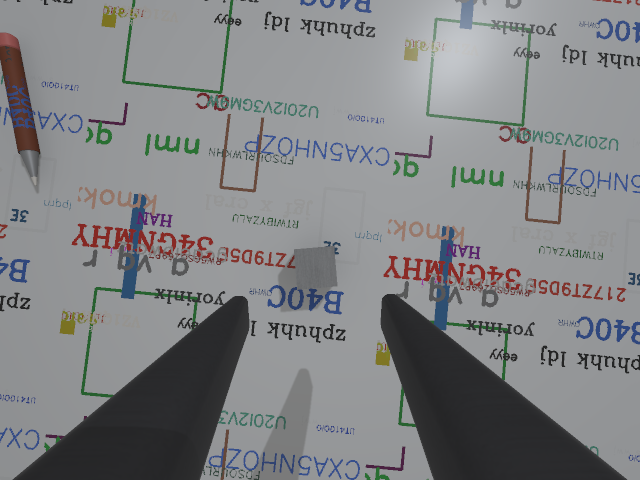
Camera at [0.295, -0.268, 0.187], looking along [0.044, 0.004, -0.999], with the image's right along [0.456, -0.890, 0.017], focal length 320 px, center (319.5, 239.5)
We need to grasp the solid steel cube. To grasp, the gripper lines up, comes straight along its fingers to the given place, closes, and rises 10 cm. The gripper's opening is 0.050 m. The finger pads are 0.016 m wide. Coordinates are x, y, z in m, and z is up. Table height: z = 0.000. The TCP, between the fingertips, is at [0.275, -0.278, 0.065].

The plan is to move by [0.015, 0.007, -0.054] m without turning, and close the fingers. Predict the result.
It's held firmly, and lifts cleanly.

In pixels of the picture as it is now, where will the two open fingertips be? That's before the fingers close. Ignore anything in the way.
[269, 263] and [360, 262]

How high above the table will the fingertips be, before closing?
0.011 m
